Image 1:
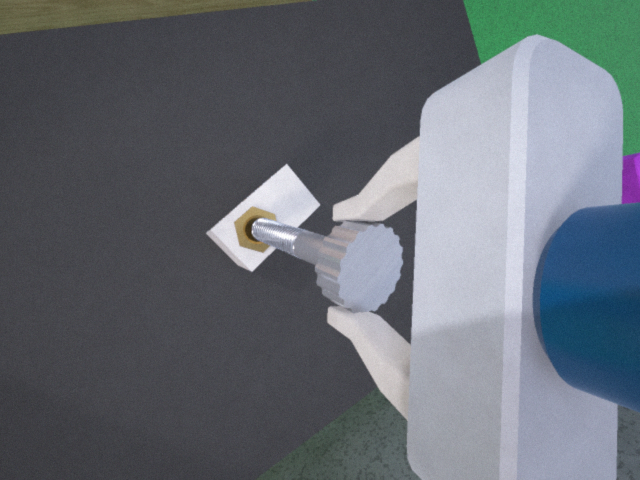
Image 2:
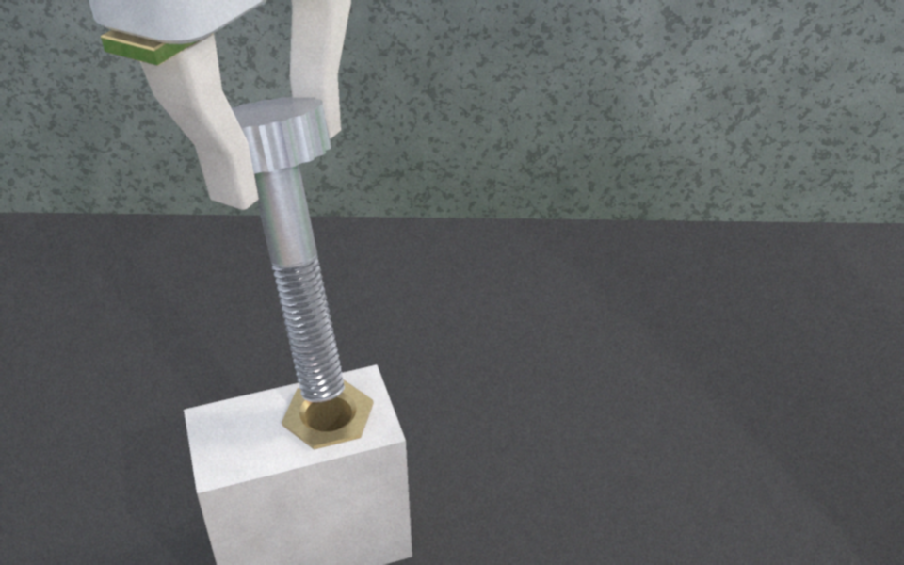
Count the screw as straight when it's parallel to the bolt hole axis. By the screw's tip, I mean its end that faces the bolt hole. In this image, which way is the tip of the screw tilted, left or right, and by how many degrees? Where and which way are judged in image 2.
Right, 4 degrees

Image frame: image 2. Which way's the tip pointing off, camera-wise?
Toward the camera.

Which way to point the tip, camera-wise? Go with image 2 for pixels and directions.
Away from the camera.

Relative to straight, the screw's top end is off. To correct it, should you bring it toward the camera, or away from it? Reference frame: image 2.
toward

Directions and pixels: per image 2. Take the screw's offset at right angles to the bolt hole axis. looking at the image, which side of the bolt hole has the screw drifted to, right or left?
left

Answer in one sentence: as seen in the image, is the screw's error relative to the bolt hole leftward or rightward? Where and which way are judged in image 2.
Its error is leftward.
